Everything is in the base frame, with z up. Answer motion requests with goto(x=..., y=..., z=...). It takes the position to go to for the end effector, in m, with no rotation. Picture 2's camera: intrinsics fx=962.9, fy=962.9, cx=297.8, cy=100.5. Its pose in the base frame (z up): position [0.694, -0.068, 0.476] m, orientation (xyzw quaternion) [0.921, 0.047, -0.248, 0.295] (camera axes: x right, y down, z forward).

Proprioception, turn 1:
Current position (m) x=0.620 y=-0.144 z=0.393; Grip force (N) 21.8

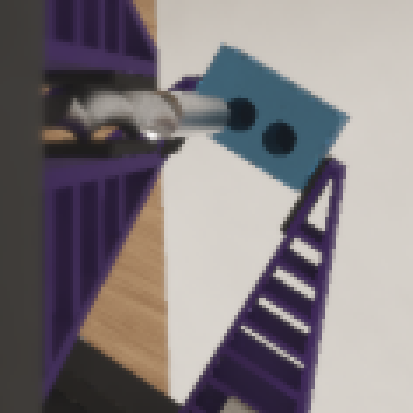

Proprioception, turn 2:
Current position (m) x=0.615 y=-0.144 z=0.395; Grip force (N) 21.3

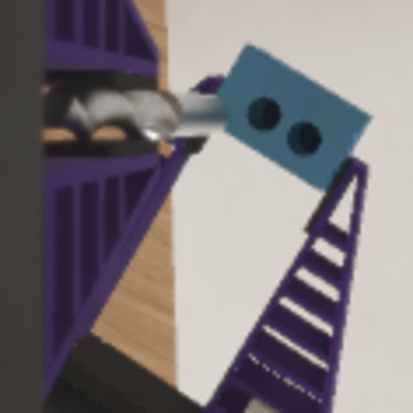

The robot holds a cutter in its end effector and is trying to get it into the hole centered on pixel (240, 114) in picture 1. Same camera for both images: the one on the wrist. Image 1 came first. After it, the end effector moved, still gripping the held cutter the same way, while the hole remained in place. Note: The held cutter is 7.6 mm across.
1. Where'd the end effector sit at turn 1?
x=0.620 y=-0.144 z=0.393
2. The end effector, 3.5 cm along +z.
goto(x=0.615, y=-0.144, z=0.430)
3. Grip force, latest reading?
21.3 N
